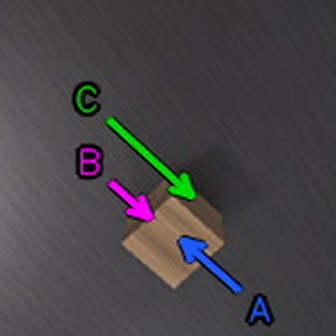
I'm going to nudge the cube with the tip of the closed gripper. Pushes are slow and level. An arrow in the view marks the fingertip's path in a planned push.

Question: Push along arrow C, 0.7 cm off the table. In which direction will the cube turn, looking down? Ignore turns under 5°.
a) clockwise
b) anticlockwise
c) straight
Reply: a
